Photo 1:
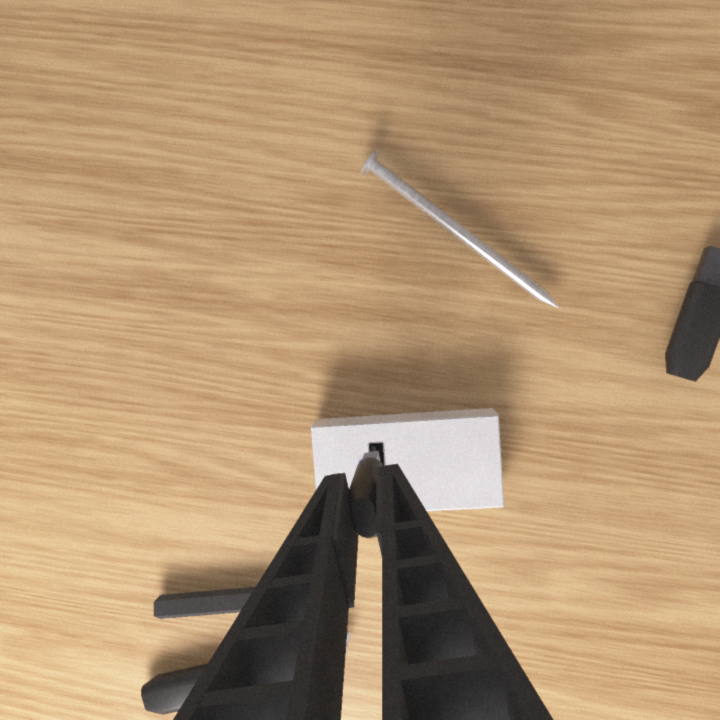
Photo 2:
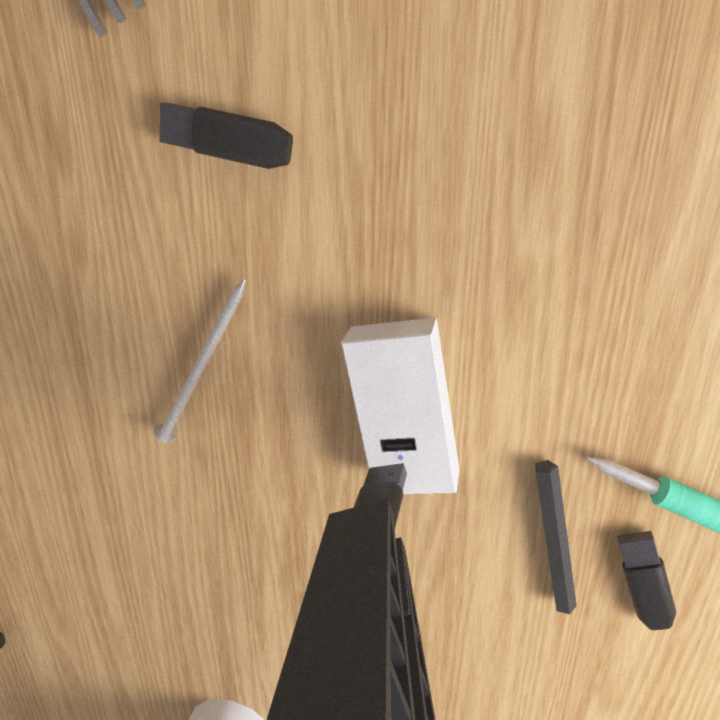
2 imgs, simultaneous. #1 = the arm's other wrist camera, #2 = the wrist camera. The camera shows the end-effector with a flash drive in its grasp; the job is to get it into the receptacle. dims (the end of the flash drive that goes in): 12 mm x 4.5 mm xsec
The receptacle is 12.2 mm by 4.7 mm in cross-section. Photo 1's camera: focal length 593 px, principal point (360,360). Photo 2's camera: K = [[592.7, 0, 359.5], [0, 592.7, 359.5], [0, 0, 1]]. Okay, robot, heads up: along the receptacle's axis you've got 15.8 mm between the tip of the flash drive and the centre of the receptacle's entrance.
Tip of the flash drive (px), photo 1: (374,470)
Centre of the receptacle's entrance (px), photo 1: (377,461)
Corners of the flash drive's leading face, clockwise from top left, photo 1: (363,452), (378,450), (385,488), (370,491)
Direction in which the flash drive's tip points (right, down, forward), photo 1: [0.08, -0.06, 0.99]
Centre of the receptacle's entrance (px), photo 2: (398,444)
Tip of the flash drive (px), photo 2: (388,470)
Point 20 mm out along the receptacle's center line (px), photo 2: (388,478)
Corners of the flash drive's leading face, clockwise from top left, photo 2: (369,467), (403,462), (407,474), (373,478)
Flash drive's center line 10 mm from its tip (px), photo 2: (382,488)
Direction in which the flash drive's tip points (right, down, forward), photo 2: [0.22, -0.41, 0.89]
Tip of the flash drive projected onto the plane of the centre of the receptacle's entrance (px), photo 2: (396,444)
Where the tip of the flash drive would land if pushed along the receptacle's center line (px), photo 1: (377,458)
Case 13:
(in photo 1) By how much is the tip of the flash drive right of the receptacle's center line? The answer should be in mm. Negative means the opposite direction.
0
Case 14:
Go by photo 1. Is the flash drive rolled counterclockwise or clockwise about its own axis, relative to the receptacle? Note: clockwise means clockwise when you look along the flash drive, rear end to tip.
Counterclockwise
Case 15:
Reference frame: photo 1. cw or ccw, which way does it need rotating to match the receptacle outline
cw
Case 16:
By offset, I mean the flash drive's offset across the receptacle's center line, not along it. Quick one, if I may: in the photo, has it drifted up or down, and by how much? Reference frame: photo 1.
Up, 1 mm
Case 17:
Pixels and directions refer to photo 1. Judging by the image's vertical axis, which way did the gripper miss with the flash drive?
Up
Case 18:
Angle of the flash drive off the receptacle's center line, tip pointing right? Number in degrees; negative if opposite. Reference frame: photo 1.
0.0
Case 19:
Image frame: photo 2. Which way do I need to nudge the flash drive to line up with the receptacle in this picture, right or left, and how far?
Right, 1 mm
